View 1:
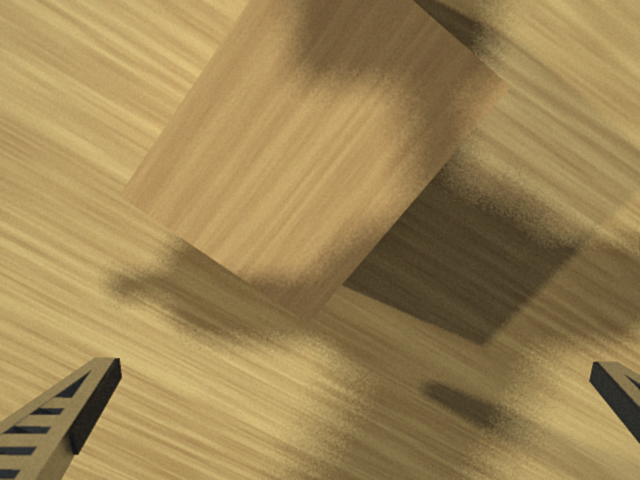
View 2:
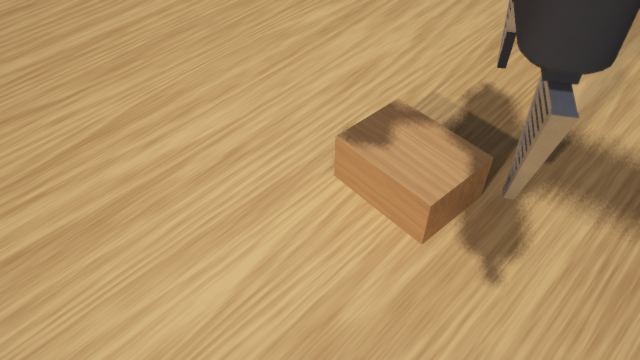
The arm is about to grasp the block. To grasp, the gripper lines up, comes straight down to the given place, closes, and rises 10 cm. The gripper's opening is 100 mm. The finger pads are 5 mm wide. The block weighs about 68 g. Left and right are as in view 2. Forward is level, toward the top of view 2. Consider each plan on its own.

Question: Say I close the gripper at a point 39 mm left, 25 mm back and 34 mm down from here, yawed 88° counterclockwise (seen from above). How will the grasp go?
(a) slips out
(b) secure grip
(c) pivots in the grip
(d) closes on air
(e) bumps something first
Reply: a

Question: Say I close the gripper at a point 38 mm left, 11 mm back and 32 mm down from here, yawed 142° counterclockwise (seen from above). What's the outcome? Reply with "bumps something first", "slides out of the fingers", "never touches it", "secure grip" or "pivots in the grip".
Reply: secure grip

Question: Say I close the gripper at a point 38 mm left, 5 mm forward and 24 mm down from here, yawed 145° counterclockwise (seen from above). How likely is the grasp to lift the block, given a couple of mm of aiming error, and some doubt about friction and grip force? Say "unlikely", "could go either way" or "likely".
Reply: likely
